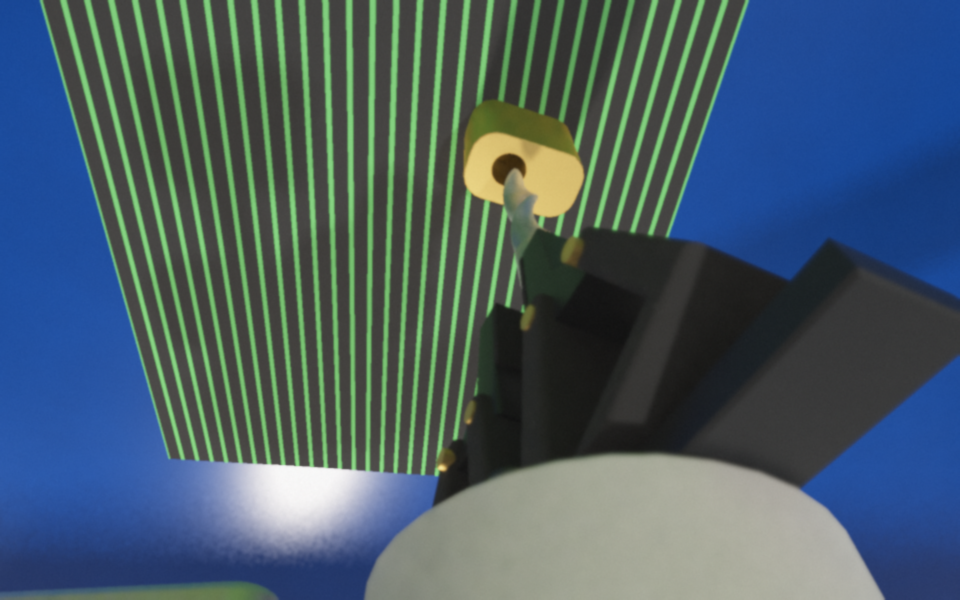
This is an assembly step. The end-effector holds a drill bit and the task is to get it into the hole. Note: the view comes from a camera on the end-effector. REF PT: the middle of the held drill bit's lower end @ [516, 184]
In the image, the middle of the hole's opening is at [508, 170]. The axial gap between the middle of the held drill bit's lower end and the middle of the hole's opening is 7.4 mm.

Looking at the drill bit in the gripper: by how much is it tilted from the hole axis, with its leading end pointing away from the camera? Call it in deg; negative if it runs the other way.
+4

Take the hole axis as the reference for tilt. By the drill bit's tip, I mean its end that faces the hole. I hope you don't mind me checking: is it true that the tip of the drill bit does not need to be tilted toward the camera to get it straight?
No

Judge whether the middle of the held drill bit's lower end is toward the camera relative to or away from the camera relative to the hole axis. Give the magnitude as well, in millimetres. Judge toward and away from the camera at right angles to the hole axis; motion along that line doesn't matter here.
away, 2.5 mm

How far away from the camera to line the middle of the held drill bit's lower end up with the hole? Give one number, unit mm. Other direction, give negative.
-2.5

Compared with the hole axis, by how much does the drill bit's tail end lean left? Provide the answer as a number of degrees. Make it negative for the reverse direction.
-3

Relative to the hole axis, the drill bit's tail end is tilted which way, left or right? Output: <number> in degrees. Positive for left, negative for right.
-3

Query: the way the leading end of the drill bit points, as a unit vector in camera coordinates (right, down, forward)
[-0.05, -0.52, 0.86]

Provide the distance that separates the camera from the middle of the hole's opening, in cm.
21.6 cm

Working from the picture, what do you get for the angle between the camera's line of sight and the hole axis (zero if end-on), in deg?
23°

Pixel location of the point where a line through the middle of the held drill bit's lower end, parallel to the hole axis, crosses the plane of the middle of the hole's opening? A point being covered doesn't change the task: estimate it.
[515, 175]
